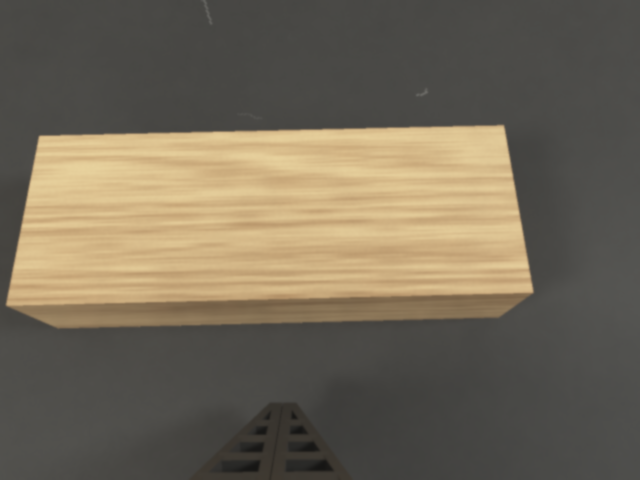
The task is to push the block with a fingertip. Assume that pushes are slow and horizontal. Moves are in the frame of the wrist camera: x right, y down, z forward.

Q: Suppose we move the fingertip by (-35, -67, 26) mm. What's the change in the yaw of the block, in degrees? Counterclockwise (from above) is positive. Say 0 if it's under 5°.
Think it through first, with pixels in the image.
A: The push goes from (283, 416) to (177, 170).
In the image, it goes mostly up.
The center of mass is at (275, 229).
The push's line passes left of the center of mass.
Pushing up, left of the center of mass, turns it clockwise.
Answer: -35
